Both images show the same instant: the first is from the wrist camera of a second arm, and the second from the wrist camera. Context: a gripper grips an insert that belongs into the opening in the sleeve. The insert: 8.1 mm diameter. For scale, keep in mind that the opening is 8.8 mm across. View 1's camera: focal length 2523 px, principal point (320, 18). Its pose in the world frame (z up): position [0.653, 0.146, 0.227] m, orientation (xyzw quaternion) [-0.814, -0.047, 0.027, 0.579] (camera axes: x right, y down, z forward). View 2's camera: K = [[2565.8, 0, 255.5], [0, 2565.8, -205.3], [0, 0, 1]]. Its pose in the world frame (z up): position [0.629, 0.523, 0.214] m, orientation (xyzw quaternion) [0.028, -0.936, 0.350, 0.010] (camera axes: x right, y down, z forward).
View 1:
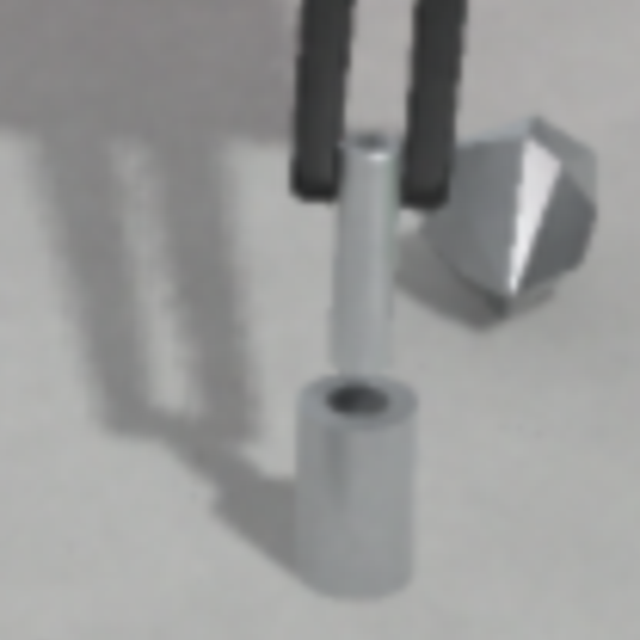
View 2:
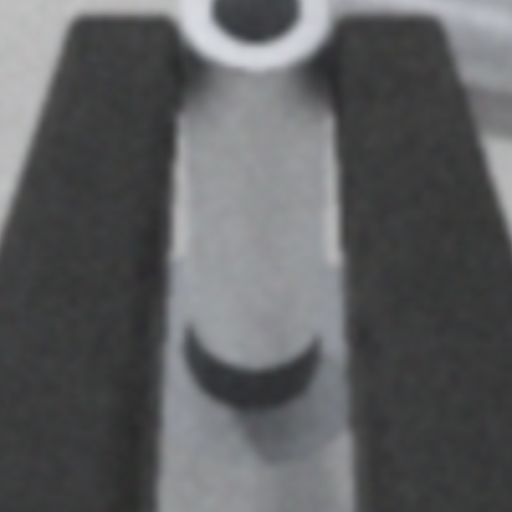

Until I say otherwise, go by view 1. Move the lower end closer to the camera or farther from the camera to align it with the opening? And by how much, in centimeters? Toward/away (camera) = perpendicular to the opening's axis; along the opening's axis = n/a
0.0 cm
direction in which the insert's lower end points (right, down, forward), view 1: [-0.05, 0.94, 0.33]
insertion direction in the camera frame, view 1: [-0.01, 0.94, 0.33]
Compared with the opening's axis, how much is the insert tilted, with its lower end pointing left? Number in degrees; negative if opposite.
2
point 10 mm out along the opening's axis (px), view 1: (359, 332)
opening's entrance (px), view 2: (252, 348)
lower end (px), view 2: (256, 307)
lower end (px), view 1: (358, 361)
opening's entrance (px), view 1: (357, 400)
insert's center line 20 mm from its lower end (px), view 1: (367, 222)
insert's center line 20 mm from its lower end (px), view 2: (256, 125)
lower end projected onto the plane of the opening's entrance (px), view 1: (357, 399)
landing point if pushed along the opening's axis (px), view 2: (252, 352)
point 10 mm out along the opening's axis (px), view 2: (258, 266)
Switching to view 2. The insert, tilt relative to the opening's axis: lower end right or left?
right
